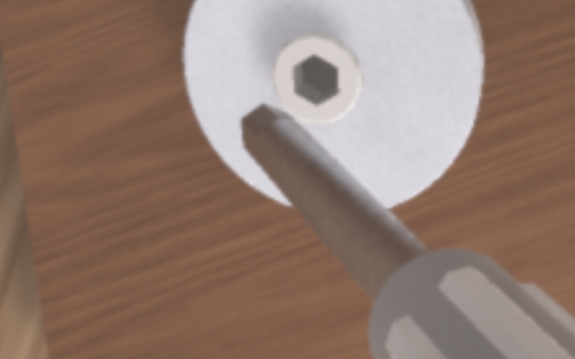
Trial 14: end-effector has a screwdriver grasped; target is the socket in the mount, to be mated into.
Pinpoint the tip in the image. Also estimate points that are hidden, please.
[265, 129]
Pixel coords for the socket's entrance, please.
[315, 80]
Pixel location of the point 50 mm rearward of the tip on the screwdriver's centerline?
[372, 245]
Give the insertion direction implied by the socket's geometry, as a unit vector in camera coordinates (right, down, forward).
[-0.02, -0.41, 0.91]
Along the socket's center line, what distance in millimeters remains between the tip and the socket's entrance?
Hard to tell from nearly end-on: roughly 18 to 41 mm. A look from the side would help.
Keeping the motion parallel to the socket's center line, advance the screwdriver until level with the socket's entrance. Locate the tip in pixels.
[296, 90]
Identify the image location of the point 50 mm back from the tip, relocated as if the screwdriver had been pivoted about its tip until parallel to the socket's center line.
[176, 244]
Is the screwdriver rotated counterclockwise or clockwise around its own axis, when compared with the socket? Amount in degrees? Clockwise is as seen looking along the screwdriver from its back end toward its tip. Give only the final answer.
counterclockwise, 1°
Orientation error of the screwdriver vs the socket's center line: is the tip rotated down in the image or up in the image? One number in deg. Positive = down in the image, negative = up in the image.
-2
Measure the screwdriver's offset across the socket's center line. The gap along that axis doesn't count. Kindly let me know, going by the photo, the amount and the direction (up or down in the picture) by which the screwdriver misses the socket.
Down, 1.4 mm
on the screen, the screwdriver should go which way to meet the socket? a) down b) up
b
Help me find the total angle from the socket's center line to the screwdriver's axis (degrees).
22°
